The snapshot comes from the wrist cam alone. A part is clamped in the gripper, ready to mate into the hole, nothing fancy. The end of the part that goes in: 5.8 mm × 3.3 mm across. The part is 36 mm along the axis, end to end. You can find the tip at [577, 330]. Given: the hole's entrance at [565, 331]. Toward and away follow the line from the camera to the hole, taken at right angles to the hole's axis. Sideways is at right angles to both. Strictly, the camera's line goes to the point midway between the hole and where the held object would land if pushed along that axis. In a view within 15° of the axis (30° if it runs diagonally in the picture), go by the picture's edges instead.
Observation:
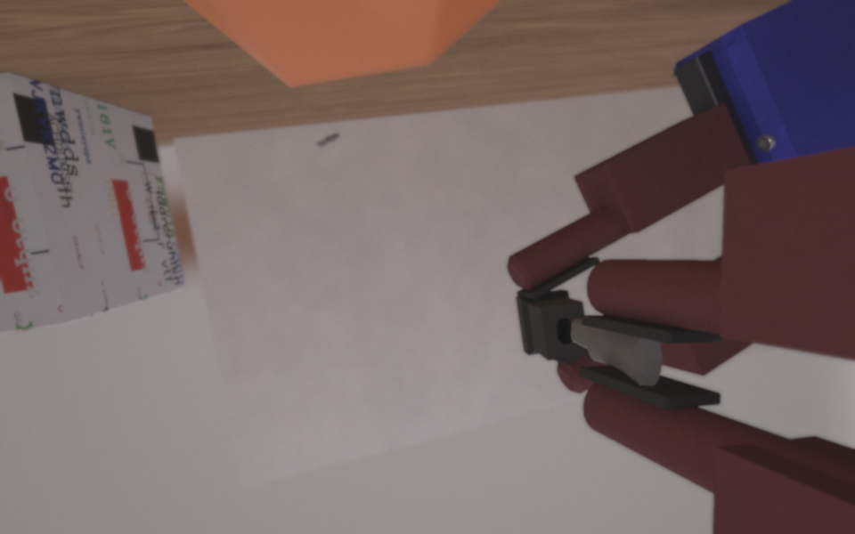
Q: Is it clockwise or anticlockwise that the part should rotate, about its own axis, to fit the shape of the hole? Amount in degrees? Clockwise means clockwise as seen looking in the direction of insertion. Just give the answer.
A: 10° anticlockwise
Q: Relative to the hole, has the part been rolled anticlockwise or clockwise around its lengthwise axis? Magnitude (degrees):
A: 10° clockwise
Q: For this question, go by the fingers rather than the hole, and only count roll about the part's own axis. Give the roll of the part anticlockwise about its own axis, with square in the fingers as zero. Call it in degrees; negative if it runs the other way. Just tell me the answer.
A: 0
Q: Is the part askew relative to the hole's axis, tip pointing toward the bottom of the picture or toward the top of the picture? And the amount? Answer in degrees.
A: 0°
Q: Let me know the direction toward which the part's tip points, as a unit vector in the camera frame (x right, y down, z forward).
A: [-0.03, -0.01, 1.00]
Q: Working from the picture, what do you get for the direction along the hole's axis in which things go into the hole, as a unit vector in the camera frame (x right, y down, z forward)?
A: [-0.03, -0.01, 1.00]
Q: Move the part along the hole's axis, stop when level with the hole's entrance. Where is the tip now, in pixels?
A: [569, 327]
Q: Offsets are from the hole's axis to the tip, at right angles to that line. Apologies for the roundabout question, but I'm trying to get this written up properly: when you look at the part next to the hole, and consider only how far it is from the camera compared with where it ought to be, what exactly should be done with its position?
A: Move it closer to the camera
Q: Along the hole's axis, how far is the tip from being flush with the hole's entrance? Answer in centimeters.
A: 0.6 cm
